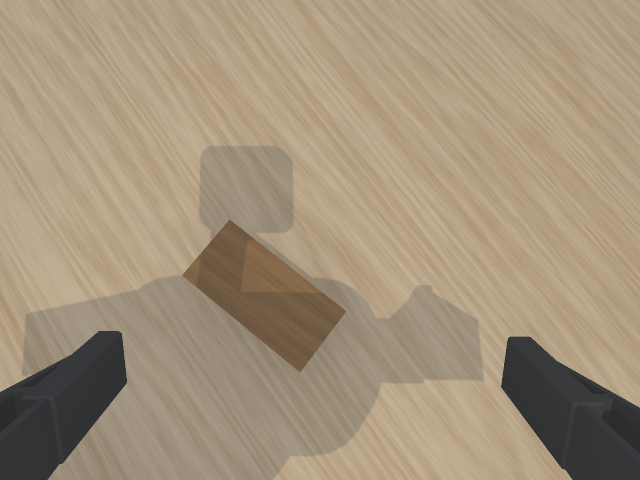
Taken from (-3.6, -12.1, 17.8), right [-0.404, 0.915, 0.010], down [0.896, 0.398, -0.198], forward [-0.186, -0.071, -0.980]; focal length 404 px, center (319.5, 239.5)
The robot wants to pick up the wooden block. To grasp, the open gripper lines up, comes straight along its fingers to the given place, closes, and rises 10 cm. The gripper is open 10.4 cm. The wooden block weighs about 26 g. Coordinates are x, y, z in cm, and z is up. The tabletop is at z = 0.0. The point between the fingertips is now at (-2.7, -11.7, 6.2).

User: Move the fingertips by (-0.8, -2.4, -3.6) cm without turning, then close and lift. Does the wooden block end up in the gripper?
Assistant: No.

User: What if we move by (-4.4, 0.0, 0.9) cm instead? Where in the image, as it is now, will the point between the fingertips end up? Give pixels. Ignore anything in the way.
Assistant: (379, 211)

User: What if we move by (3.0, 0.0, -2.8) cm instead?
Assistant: (277, 440)
